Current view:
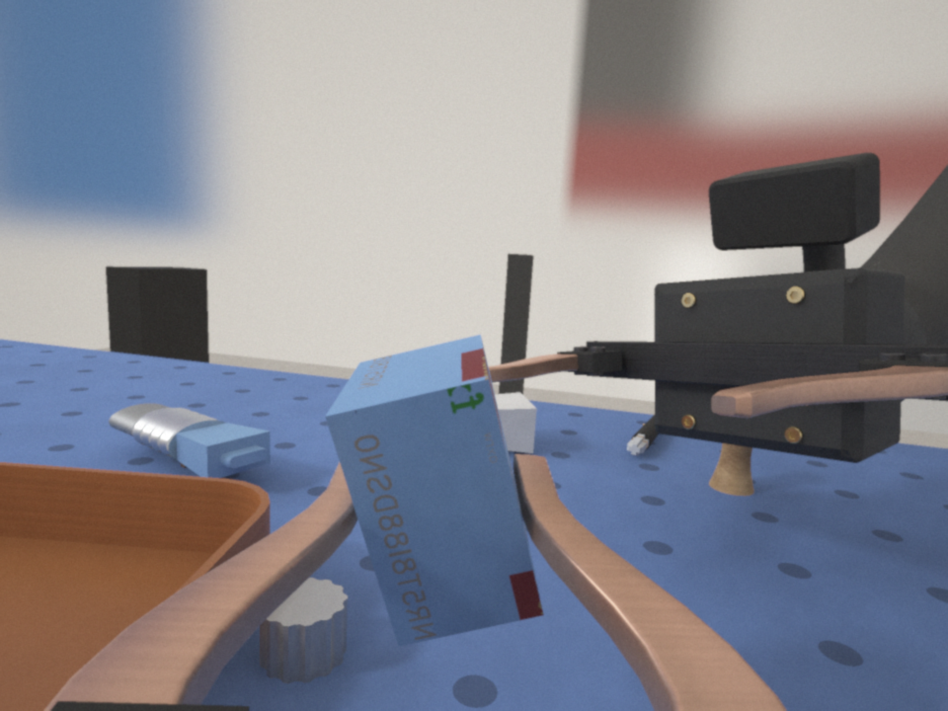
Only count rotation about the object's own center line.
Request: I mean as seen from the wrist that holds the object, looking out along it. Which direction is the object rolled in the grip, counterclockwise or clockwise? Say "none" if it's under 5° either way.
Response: counterclockwise
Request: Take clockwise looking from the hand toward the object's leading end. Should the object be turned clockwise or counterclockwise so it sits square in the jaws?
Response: clockwise
